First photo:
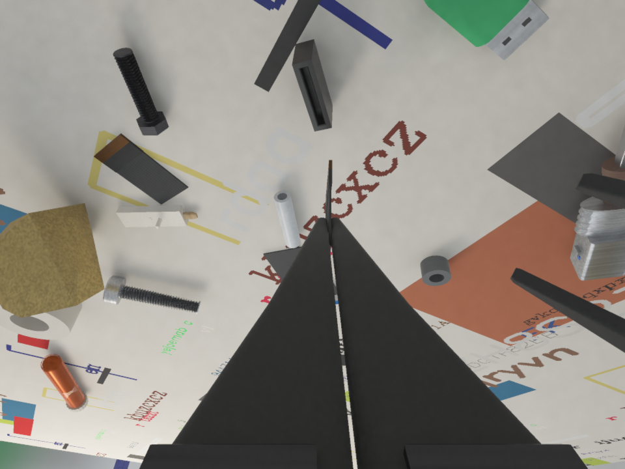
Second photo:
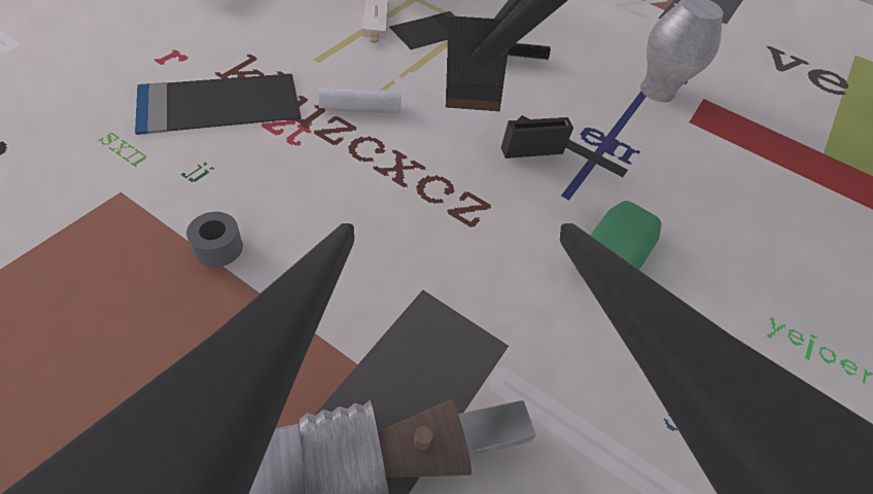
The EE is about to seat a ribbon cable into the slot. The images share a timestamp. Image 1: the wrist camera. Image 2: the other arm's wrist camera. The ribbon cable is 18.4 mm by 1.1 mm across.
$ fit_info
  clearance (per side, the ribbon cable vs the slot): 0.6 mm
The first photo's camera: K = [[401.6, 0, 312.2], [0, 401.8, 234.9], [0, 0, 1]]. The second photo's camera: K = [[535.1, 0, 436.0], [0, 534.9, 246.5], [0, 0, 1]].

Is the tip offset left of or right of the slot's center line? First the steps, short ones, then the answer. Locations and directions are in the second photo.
Tip at (472, 108), slot at (541, 124)
Gap along the axis ≈ 7.3 mm
Pushed straight in, it lands at (469, 125)
Its miss has a component of 69.0 px left
Scale that way ≈ 2.84 px/mm
Offset = 69.0 / 2.84 = 24.3 mm
So: Left
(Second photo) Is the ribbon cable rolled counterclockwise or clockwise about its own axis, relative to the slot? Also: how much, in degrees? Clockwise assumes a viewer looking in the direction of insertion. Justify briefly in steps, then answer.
Across its tip, its midline runs from (445, 106) to (500, 110)
Matched to the slot, that would run from (446, 112) to (498, 105)
So it's rolled about 18° clockwise
So: 18 degrees clockwise
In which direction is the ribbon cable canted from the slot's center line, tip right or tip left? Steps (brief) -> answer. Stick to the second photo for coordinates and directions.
Tip at (472, 108)
30 mm back along its center line: (479, 27)
If it were straight, that would be at (489, 26)
The difference has a component of 9.4 px left
At about 3.42 px/mm, that's 9.4 / 3.42 = 2.7 mm
Its back end leans asin(2.7 / 30) = 5° that way, so its tip points right
So: Right
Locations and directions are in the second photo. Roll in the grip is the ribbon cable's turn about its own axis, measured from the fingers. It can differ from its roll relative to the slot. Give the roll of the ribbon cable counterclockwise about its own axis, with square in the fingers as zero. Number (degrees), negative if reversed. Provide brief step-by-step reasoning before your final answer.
Across its tip, its midline runs from (445, 106) to (500, 110)
Square in the fingers, that would run from (445, 107) to (500, 110)
So it's rolled about 2° clockwise
So: -2
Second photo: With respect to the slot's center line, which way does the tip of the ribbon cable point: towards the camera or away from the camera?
Away
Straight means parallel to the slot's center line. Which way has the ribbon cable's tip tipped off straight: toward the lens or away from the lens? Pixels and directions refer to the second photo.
Away from the lens, by 2°.
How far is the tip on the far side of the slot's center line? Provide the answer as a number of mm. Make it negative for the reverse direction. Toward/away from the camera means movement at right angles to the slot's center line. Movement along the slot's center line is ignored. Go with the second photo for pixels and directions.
-10.5
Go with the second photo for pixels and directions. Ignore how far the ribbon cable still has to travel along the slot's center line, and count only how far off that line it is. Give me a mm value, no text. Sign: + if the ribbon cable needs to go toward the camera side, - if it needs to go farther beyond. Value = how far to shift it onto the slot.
-10.5
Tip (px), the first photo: (328, 179)
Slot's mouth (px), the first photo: (313, 98)
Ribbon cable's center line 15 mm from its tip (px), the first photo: (328, 214)
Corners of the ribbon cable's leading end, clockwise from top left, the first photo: (328, 159), (332, 160), (328, 196), (325, 196)
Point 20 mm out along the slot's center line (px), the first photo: (309, 138)
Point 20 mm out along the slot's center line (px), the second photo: (557, 76)
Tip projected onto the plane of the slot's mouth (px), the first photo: (329, 165)
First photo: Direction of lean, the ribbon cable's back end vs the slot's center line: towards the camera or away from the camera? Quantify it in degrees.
6 degrees away
